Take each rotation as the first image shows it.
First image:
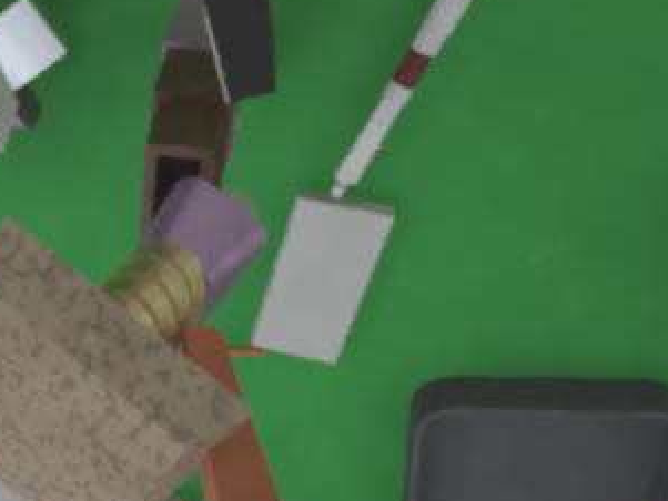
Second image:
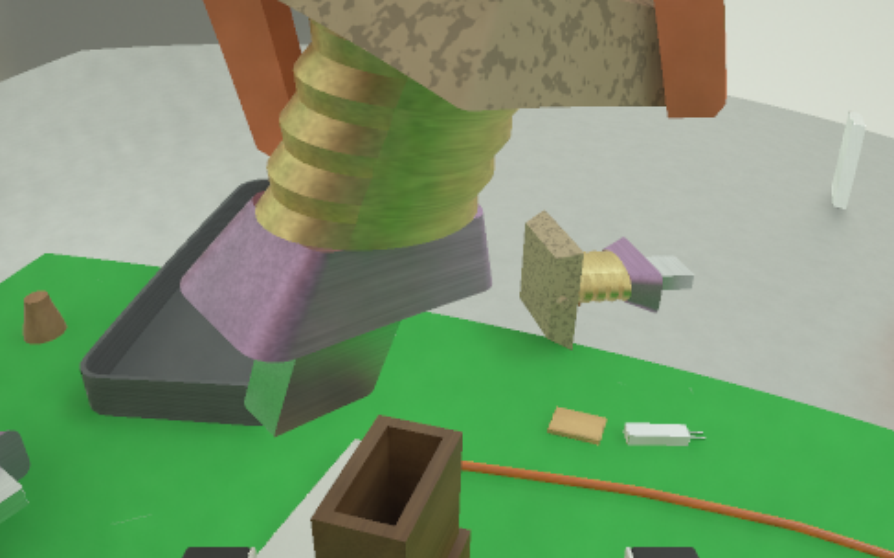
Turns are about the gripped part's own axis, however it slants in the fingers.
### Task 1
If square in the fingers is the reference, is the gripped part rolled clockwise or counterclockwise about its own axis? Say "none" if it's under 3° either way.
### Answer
clockwise
